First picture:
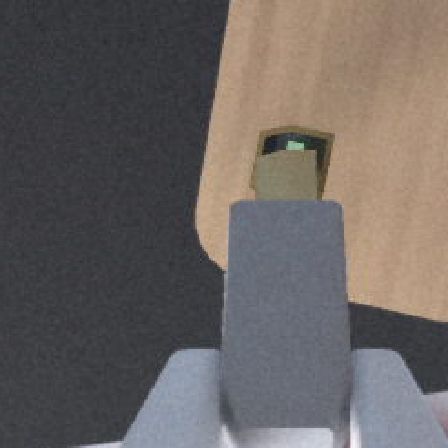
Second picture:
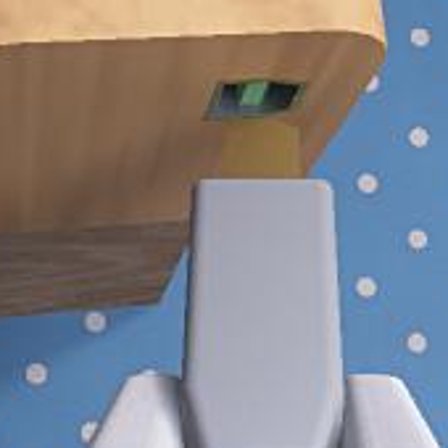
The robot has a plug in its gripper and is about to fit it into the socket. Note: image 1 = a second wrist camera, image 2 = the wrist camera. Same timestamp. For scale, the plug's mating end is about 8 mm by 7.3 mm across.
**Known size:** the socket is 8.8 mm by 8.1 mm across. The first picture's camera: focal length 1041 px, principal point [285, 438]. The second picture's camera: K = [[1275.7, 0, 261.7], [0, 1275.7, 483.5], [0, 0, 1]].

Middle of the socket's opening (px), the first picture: [290, 167]
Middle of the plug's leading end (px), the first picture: [285, 175]
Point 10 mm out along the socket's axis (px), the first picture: [280, 172]
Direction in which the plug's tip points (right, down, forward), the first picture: [0.00, -0.79, 0.62]
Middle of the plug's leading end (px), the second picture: [262, 149]
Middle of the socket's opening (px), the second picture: [256, 99]
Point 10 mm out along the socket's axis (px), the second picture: [268, 193]
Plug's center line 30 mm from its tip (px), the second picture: [262, 364]
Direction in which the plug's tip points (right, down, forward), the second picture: [0.00, -0.79, 0.62]
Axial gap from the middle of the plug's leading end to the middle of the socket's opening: 5.6 mm
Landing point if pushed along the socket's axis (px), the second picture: [255, 97]
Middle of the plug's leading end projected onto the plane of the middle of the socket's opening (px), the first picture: [291, 172]
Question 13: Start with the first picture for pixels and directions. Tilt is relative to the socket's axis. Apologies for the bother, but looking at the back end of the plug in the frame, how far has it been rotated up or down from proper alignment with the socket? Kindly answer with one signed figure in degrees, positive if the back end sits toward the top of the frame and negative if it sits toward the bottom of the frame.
-34°
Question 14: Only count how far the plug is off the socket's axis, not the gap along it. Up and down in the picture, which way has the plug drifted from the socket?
Down
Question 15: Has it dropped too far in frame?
Yes
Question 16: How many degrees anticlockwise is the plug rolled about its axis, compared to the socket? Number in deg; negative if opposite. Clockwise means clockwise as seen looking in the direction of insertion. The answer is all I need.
+9
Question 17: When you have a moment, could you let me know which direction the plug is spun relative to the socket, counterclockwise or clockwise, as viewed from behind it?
Counterclockwise
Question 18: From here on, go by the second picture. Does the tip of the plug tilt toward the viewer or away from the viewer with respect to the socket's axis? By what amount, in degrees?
Away, 34°
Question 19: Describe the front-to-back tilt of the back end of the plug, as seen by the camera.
Leaning toward the camera
